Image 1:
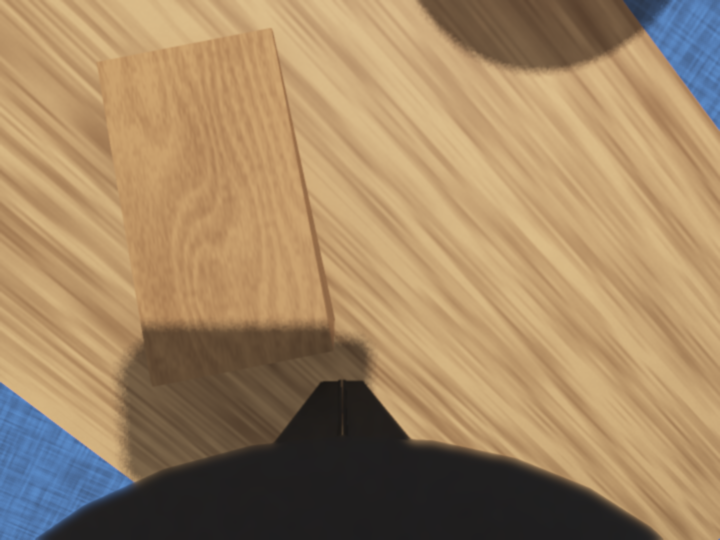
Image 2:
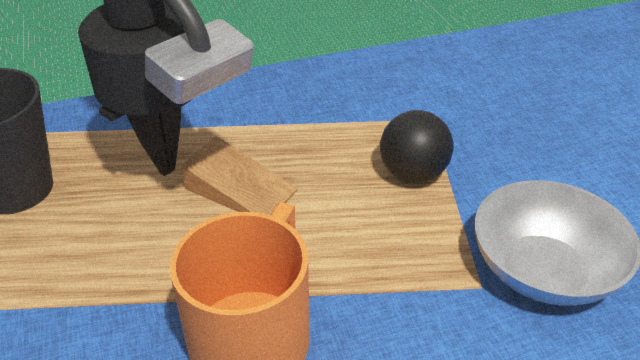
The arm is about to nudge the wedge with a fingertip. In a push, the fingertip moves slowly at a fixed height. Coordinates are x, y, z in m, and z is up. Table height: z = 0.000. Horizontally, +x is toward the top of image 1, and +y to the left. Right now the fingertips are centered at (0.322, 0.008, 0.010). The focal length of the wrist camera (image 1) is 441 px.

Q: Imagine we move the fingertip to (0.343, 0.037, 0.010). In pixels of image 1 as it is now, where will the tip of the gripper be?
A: (243, 322)

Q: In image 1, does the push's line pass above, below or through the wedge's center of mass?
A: Below it

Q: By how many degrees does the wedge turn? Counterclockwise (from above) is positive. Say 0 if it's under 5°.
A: -11

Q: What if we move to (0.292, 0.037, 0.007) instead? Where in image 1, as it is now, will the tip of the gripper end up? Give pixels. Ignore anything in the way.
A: (252, 468)
